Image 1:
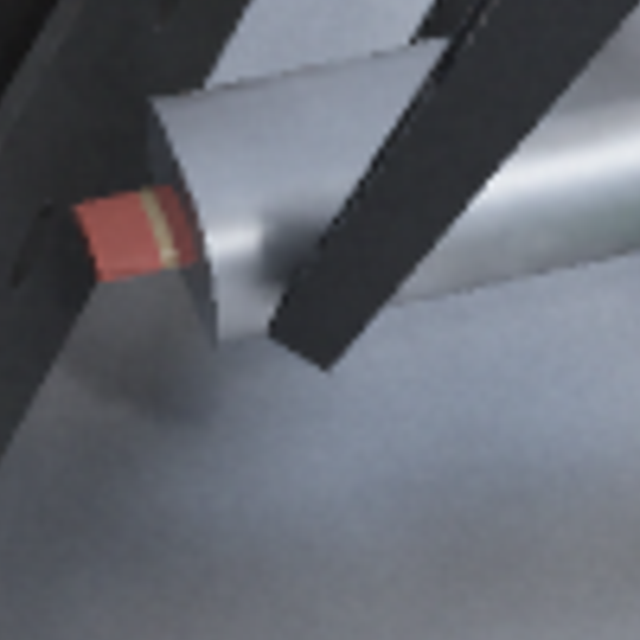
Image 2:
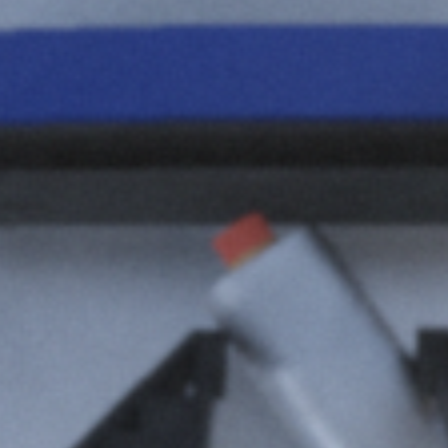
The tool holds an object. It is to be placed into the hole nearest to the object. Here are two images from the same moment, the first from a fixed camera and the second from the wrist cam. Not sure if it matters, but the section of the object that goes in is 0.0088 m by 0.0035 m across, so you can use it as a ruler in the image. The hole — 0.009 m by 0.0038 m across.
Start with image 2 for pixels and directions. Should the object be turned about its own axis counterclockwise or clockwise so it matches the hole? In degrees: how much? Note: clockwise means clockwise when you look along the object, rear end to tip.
Counterclockwise, 2°

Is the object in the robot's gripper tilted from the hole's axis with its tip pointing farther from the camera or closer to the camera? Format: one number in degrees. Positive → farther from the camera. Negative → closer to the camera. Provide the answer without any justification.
4

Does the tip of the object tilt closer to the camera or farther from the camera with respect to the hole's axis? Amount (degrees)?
Farther, 4°

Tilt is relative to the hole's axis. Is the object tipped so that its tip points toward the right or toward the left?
Its tip points toward the left.

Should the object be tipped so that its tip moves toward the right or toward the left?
Its tip should move toward the right.
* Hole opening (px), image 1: [32, 244]
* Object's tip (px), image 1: [86, 244]
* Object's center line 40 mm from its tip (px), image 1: [600, 131]
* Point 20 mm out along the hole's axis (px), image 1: [287, 295]
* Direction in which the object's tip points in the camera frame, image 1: [-0.96, 0.20, -0.18]
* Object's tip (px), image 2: [235, 227]
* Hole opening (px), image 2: [224, 204]
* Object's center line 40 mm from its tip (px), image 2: [382, 442]
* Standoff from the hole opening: 3.6 mm
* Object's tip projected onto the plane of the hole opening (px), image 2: [235, 204]
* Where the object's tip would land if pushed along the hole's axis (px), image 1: [40, 235]

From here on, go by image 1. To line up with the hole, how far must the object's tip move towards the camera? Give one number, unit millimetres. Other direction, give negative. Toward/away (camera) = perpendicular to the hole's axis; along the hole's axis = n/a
1.5

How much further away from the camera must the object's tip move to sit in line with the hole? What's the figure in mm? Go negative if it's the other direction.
-1.5

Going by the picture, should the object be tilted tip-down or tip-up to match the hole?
tip-up
